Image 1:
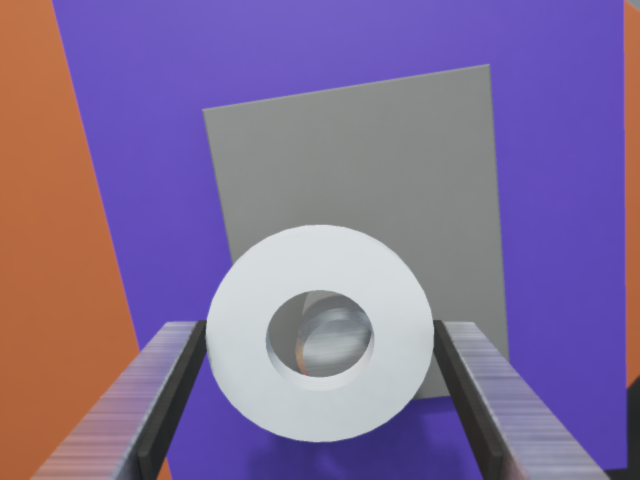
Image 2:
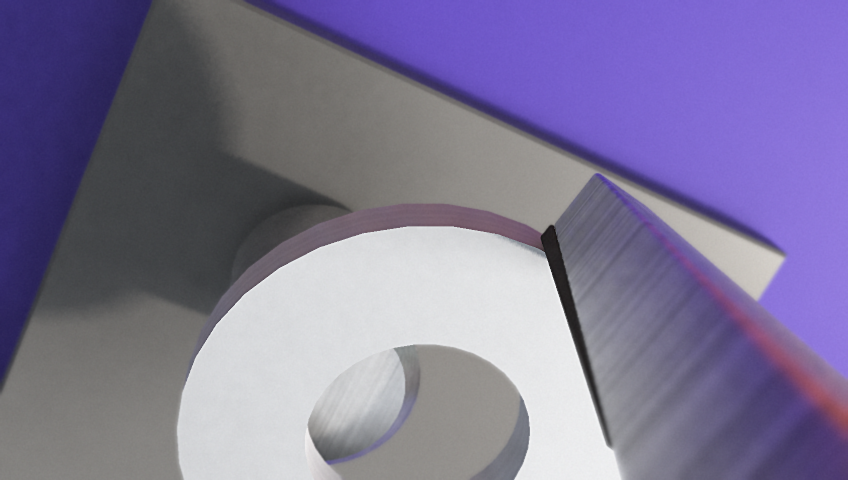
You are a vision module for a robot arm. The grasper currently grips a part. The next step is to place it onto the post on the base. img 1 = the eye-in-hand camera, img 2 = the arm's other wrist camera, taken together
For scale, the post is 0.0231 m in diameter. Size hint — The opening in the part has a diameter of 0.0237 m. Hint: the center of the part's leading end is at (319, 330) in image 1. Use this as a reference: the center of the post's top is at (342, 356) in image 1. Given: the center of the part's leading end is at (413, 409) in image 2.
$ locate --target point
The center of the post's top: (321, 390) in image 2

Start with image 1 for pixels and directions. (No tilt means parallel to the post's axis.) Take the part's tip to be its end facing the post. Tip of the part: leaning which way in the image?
Left

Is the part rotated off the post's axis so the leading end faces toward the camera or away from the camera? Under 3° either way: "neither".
neither

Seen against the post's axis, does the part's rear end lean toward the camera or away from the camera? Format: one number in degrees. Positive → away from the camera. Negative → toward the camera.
0

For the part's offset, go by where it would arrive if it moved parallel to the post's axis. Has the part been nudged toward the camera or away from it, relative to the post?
Toward it
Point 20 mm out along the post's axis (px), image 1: (342, 402)
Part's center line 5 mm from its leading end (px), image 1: (320, 339)
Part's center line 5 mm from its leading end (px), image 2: (417, 436)
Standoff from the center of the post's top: 4 mm
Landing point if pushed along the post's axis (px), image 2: (409, 388)
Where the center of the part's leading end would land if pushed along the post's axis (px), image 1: (320, 322)
